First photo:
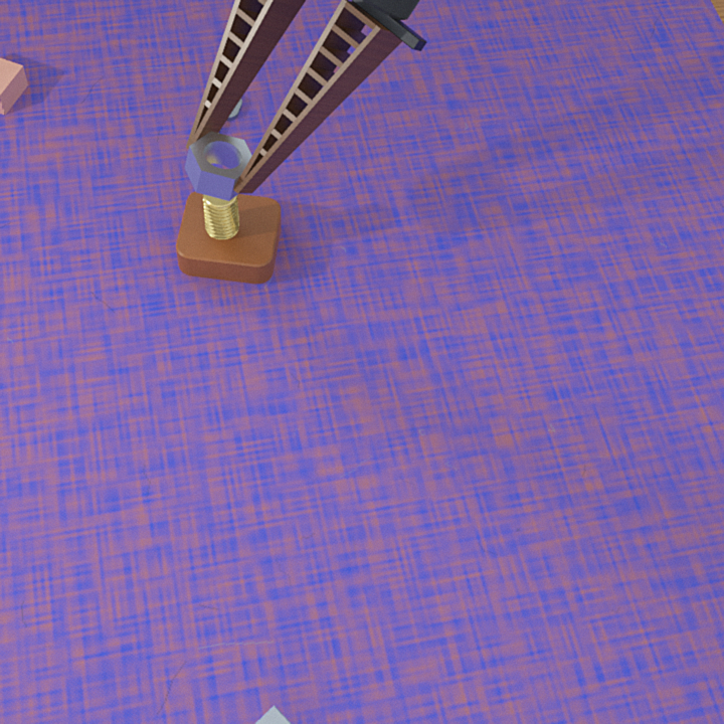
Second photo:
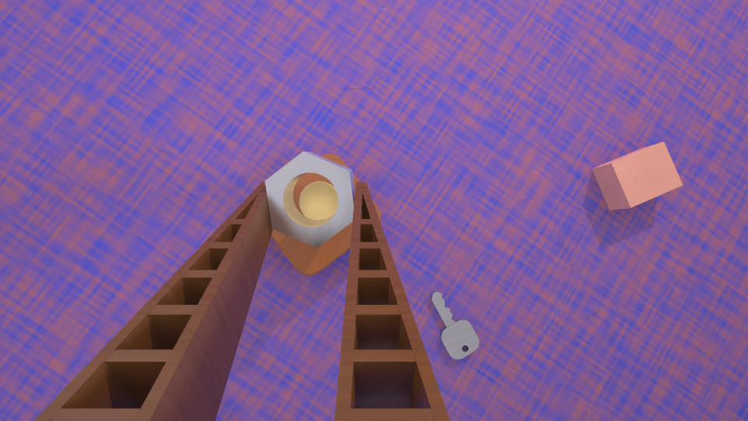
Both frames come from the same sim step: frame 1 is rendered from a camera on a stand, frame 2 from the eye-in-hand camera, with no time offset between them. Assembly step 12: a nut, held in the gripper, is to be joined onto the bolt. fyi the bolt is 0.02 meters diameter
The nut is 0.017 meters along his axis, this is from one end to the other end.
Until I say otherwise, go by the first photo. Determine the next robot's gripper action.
Tilt the nut's upper end 13° left and 4° closer to the camera, pivoting on its leading end. Shift the nut 1 mm right and 1 mm farther from the camera. Then guide it straight on.
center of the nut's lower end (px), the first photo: (217, 177)
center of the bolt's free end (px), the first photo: (220, 193)
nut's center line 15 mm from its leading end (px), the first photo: (222, 157)
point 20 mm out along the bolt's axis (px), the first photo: (218, 169)
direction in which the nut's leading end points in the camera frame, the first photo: [-0.27, 0.58, 0.77]
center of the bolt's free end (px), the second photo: (319, 201)
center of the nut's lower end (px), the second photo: (317, 195)
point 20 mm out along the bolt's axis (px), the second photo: (316, 196)
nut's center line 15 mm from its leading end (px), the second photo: (311, 199)
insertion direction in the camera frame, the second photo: [-0.09, 0.08, 0.99]
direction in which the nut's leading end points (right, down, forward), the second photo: [0.00, -0.14, 0.99]
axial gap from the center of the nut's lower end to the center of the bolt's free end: 14 mm
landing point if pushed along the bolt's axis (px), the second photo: (319, 199)
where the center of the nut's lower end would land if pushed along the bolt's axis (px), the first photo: (218, 193)
